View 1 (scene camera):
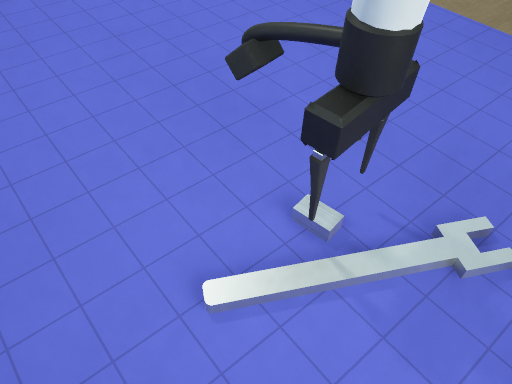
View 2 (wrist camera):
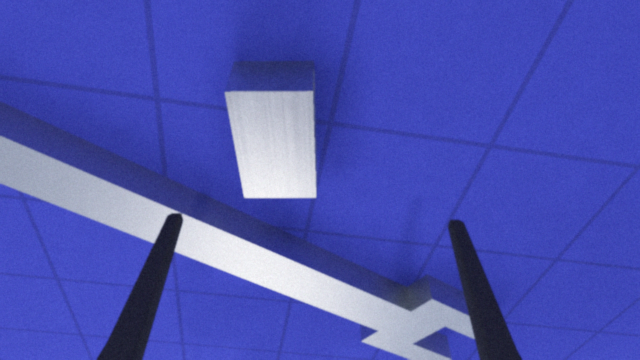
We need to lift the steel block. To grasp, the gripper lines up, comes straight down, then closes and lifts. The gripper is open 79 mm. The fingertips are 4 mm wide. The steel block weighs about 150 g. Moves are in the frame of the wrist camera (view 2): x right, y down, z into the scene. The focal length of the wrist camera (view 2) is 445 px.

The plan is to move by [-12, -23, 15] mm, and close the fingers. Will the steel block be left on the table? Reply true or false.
false

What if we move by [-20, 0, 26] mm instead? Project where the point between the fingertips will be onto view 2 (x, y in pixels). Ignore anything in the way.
[260, 213]
